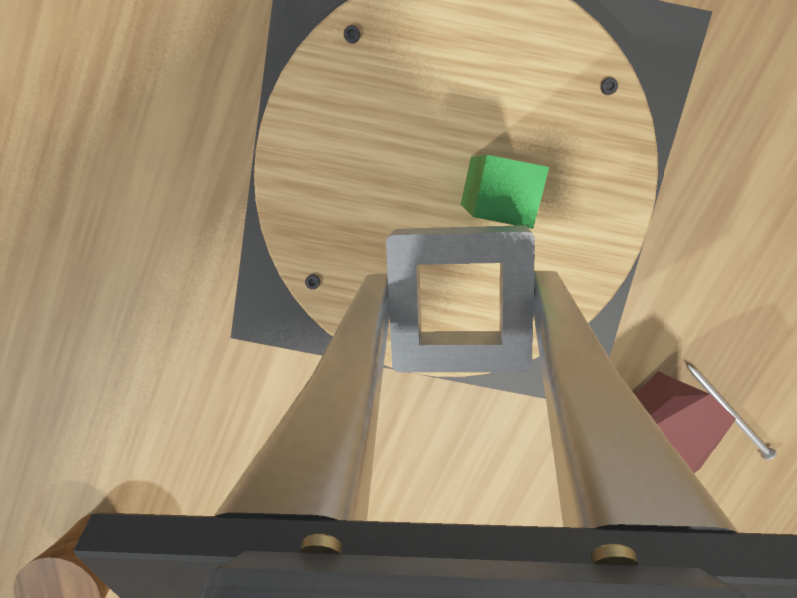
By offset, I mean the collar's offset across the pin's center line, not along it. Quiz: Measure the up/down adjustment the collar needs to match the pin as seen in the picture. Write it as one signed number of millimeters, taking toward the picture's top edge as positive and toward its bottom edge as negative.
+21.8 mm
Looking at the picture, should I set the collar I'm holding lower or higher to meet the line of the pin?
higher
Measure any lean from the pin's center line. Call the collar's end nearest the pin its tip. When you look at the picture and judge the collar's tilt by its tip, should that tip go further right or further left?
The tip should go further left.
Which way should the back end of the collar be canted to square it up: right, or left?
It should be canted right.
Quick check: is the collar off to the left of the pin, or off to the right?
It's off to the left.
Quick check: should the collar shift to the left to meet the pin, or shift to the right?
It should shift to the right.
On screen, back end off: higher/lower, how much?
Lower, 2.1°
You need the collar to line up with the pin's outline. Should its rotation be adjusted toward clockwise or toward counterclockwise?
It should be adjusted toward clockwise.
